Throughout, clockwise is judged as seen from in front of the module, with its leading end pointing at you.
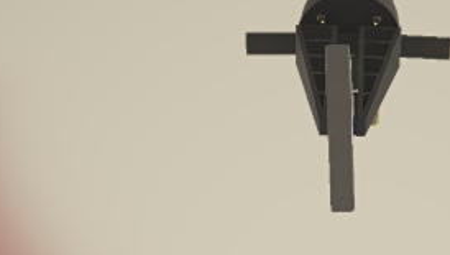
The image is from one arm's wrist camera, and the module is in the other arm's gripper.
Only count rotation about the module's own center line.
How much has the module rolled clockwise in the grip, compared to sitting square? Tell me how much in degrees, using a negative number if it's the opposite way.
-4
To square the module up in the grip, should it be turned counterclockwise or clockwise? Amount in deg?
4° clockwise
